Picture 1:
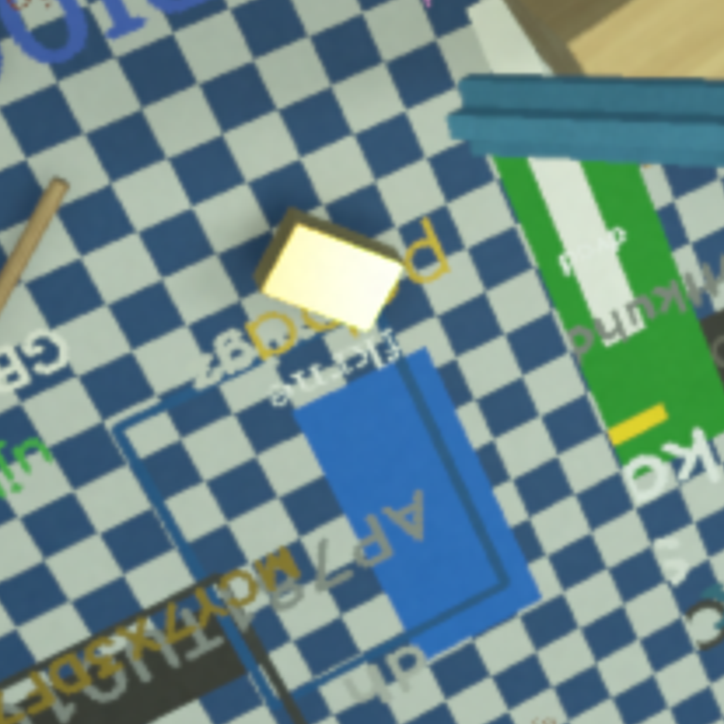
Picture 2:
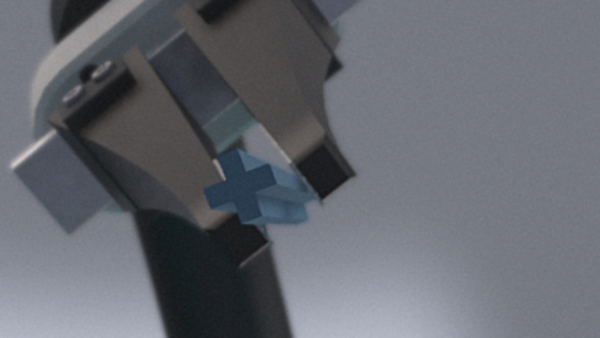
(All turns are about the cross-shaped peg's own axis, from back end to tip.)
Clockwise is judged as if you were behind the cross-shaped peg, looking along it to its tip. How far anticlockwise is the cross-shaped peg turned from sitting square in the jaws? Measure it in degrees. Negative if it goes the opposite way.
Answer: +17
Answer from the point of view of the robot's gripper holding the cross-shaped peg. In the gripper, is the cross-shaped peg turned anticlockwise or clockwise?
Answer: Anticlockwise
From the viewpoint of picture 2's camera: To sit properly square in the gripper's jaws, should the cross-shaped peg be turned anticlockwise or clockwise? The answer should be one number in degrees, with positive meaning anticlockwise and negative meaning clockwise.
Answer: +17
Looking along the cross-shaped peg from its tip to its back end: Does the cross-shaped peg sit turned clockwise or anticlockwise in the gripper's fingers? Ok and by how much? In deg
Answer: 17° clockwise
